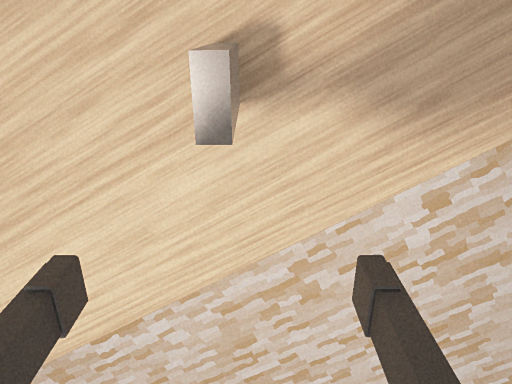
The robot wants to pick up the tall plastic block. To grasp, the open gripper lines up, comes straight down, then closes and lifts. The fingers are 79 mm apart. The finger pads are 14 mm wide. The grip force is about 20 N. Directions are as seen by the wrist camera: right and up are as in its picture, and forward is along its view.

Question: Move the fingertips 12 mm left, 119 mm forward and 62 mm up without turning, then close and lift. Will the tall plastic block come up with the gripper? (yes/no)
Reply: yes
